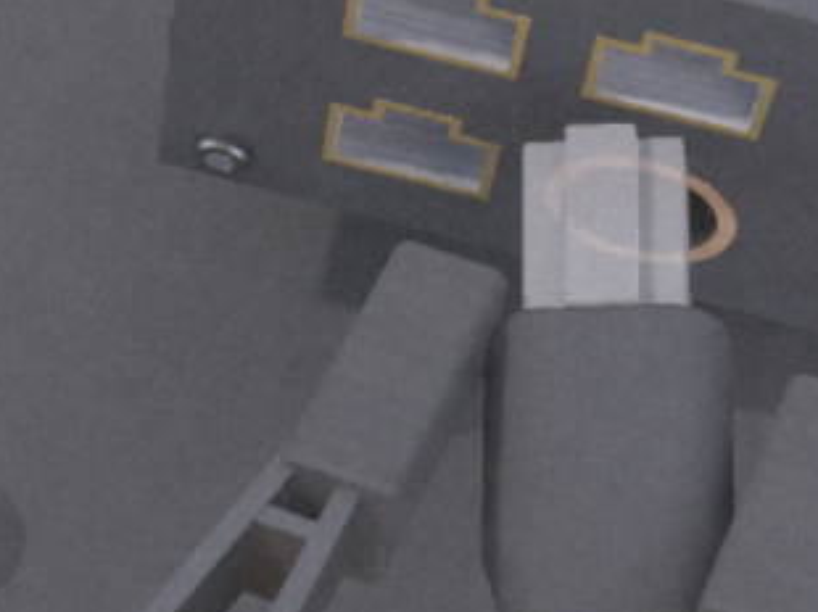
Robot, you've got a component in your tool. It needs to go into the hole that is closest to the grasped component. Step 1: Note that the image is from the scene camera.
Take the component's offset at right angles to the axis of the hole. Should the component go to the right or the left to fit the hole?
It should go to the right.
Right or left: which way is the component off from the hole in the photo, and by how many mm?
Left, 3.9 mm
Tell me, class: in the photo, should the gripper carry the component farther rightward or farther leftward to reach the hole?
It should carry it farther rightward.
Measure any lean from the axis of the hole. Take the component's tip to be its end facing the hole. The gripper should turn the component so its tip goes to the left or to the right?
So the tip goes to the right.
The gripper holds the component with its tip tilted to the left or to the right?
The tip is tilted to the left.
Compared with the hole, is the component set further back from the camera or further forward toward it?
Further back
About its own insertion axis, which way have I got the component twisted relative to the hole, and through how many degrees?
Counterclockwise, through 13 degrees.
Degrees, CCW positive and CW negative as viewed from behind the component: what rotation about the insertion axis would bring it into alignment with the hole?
-13°
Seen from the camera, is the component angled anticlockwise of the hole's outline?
Yes
